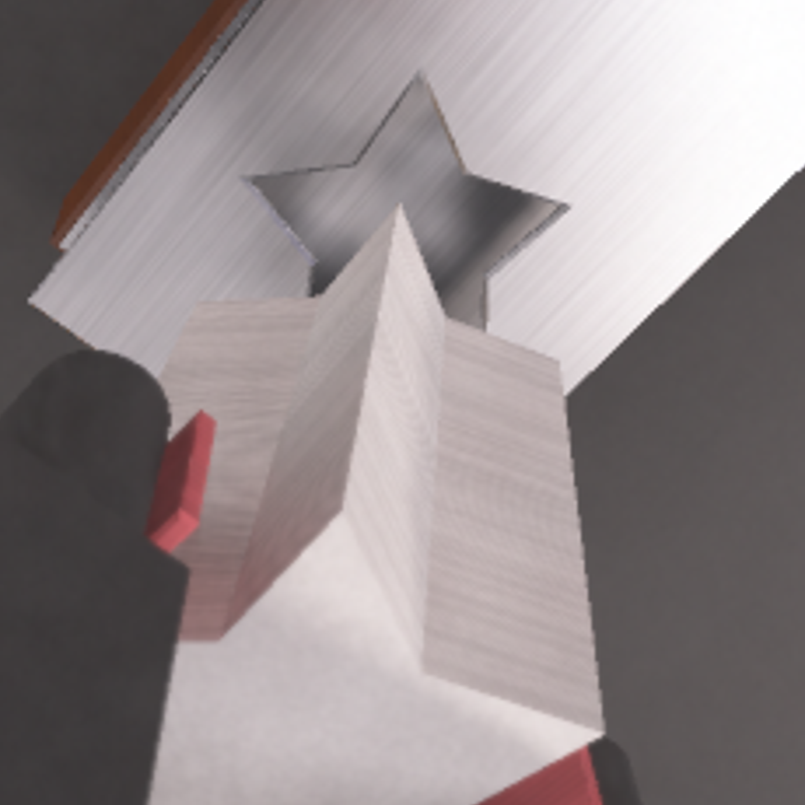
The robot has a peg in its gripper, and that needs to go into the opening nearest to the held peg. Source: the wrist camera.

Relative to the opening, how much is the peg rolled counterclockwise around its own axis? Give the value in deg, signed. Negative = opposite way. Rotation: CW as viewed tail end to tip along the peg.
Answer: -3
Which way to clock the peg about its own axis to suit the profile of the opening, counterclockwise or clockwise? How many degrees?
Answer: counterclockwise, 3 degrees
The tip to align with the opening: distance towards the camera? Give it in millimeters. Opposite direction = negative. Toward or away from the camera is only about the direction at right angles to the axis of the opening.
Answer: 4.7
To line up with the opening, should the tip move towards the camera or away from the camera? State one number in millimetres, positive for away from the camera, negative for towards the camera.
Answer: -4.7
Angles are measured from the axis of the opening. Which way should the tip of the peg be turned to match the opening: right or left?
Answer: Left
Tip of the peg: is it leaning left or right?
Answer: Right.
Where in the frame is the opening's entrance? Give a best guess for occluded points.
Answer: (403, 245)
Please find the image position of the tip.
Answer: (371, 383)
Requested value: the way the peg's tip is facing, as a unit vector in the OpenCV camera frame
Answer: [0.05, -0.53, 0.85]
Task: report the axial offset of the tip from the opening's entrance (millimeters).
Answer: 33.9 mm
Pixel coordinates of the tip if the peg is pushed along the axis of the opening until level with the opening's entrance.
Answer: (364, 281)
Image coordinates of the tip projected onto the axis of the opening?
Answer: (417, 341)
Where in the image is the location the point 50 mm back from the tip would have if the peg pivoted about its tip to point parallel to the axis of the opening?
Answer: (388, 641)
